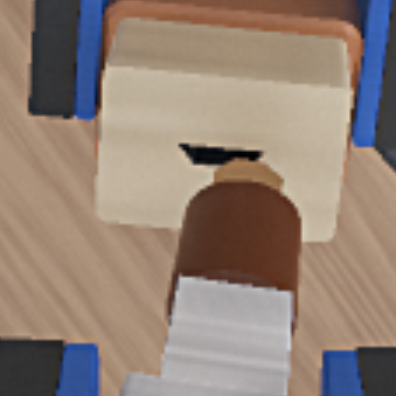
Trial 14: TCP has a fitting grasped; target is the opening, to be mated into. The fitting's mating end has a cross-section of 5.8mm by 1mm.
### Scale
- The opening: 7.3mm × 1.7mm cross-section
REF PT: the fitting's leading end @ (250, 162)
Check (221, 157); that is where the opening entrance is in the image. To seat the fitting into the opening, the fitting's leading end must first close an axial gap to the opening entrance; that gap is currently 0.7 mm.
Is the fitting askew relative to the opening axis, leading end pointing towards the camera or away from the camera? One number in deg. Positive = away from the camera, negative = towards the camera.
-2
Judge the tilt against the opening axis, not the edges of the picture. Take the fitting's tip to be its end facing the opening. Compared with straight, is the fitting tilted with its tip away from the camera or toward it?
It's tilted with its tip toward the camera.
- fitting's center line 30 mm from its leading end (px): (223, 376)
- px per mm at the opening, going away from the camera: 10.1
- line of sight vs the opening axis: 28°
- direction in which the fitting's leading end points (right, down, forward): [0.01, -0.29, 0.96]
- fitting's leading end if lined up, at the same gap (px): (220, 161)
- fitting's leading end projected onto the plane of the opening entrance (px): (250, 158)
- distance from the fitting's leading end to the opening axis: 0.0026 m
